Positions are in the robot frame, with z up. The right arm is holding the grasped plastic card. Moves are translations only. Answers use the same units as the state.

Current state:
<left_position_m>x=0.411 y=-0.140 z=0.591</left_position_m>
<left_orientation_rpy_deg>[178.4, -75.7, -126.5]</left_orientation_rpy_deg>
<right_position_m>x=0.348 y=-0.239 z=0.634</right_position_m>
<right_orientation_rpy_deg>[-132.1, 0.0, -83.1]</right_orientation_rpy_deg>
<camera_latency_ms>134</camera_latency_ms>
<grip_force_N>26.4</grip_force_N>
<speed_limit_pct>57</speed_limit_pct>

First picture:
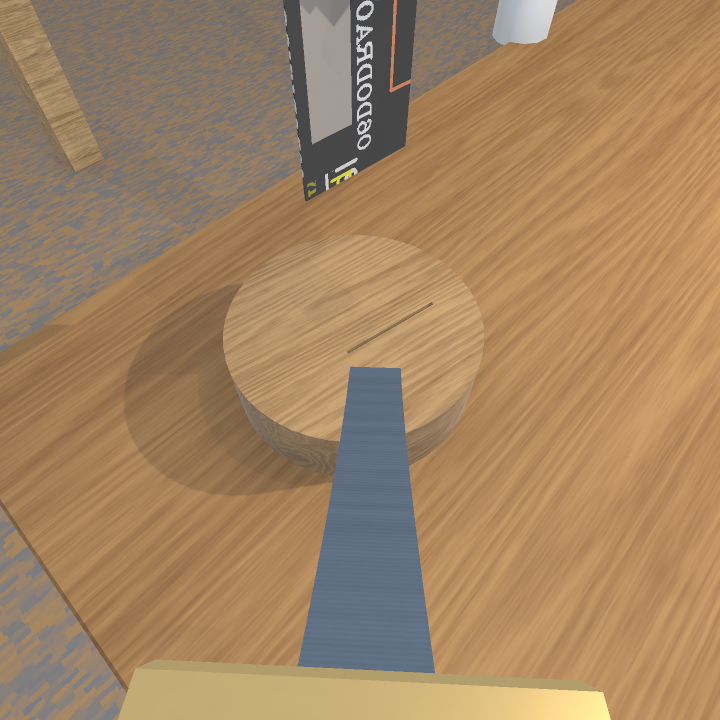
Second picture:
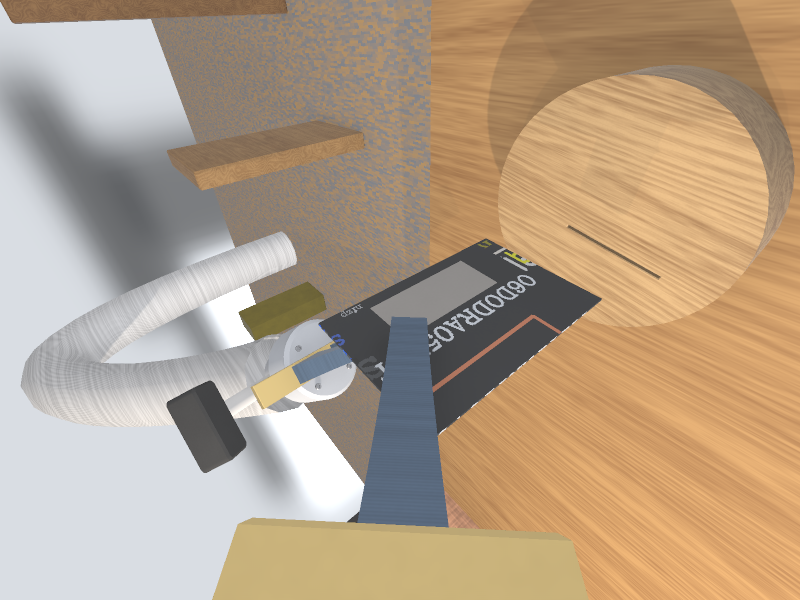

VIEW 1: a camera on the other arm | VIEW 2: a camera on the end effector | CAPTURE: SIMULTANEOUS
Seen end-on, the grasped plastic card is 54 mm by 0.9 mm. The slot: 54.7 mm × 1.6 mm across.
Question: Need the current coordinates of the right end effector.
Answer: x=0.348 y=-0.239 z=0.634
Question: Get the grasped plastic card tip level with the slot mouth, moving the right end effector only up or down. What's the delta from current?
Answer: x=0.000 y=0.000 z=-0.078
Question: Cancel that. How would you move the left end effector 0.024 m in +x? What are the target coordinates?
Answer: x=0.435 y=-0.140 z=0.591
